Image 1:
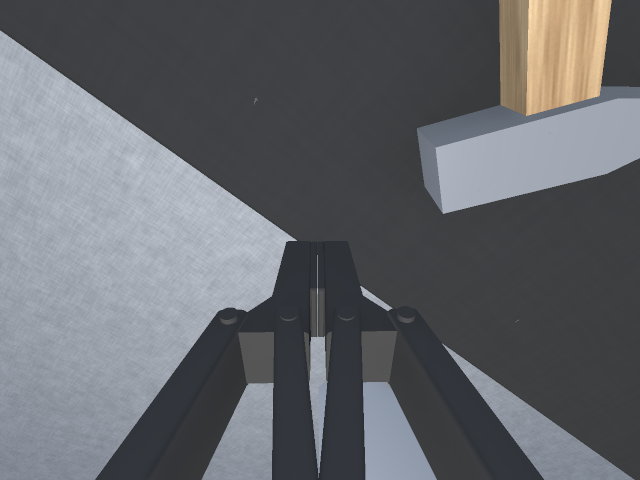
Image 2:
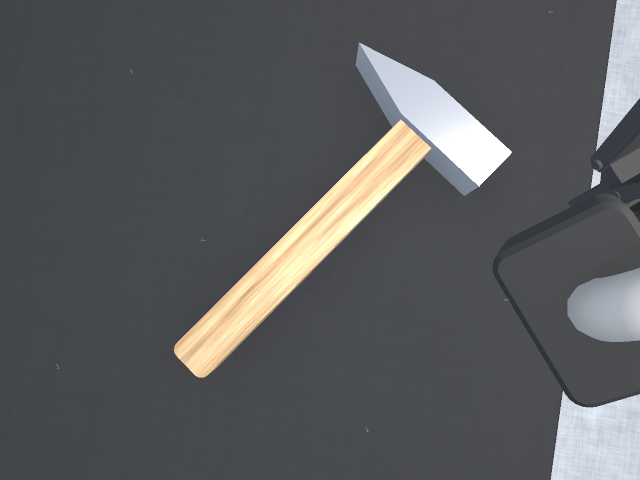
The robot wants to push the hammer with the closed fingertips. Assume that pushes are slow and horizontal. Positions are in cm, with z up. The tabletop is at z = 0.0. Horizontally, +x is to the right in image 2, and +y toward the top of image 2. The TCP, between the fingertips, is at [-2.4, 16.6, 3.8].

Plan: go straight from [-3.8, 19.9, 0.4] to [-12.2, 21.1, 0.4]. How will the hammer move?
It slides, and turns clockwise by about 25° (seen from above).
